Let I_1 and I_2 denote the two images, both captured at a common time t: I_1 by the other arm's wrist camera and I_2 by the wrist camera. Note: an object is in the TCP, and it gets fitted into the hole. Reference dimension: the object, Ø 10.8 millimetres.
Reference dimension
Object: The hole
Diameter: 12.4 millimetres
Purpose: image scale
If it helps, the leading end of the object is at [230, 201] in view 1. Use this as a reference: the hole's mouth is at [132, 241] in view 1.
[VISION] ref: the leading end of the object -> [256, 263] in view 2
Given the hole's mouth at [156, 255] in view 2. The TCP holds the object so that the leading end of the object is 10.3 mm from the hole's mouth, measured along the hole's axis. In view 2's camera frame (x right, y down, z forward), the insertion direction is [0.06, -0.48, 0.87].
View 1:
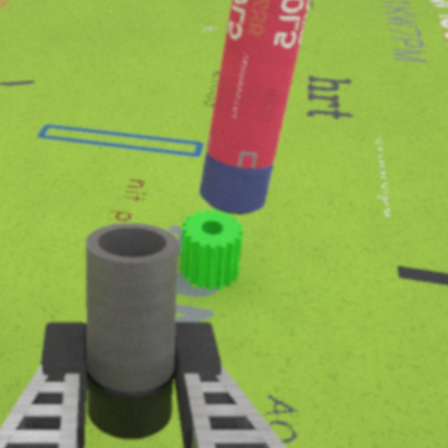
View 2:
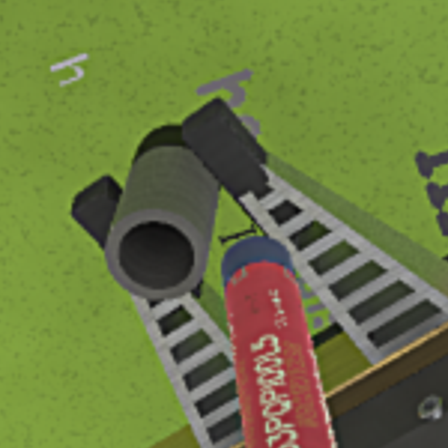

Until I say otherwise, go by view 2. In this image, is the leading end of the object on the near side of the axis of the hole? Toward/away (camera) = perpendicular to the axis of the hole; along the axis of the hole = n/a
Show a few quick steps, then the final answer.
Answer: View 2: leading end at [256, 263], hole at [156, 255]
View 1: leading end at [230, 201], hole at [132, 241]
Let g be the gap along the axis, d the offset away from view 2's camera, and s the offset to the right in view 2
s ≈ 15.5 mm
In view 2 it looks -2.6 mm out along the axis: 0.48 g + 0.88 d - 0.07 s = -2.6
In view 1 it looks 7.0 mm out along the axis: 0.9 g - 0.31 d - 0.3 s = 7.0
Solving: g = 10.4 mm, d = -7.4 mm
Answer: Yes

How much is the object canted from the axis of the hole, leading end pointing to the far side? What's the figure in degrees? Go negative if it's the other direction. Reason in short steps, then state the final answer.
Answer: Leading end at [256, 263]
30 mm back along its center line: [277, 379]
If it were straight, that would be at [244, 371]
The difference has a component of 3.3 px to the far side
At about 6.44 px/mm, that's 3.3 / 6.44 = 0.5 mm
Its tail end leans asin(0.5 / 30) = 1° that way, so its leading end points to the near side
Answer: -1

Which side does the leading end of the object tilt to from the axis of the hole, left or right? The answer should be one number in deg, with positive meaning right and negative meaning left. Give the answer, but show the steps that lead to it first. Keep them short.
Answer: Leading end at [256, 263]
30 mm back along its center line: [277, 379]
If it were straight, that would be at [244, 371]
The difference has a component of 34.4 px right
At about 7.63 px/mm, that's 34.4 / 7.63 = 4.5 mm
Its tail end leans asin(4.5 / 30) = 9° that way, so its leading end points left
Answer: -9

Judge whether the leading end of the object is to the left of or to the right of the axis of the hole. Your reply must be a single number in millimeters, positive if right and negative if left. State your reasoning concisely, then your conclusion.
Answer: Leading end at [256, 263], hole at [156, 255]
Gap along the axis ≈ 10.3 mm
Pushed straight in, it lands at [259, 233]
Its miss has a component of 97.6 px right
Scale that way ≈ 6.3 px/mm
Offset = 97.6 / 6.3 = 15.5 mm
Answer: 15.5
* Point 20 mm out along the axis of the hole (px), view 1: [133, 134]
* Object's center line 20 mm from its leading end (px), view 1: [253, 86]
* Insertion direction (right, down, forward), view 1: [0.00, 0.95, 0.30]
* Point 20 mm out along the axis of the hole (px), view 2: [140, 319]
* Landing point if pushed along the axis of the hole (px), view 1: [227, 257]

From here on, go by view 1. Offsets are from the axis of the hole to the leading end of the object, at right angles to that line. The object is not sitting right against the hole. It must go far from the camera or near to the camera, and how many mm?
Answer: Far from the camera, by 4.2 mm.

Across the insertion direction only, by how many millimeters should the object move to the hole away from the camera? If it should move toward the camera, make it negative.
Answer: +4.2 mm
